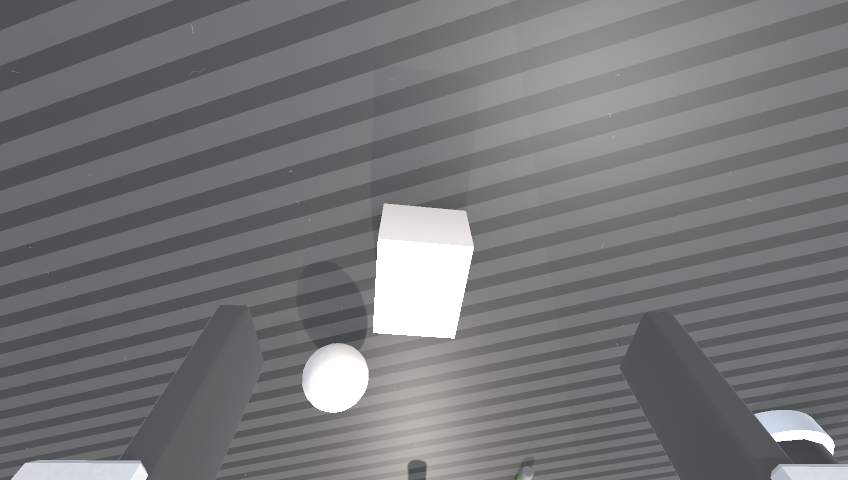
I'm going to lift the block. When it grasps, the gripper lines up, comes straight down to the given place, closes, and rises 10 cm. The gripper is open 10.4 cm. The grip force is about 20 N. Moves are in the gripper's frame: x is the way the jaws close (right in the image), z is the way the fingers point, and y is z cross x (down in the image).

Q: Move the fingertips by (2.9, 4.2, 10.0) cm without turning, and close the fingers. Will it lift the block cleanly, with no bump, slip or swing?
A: No
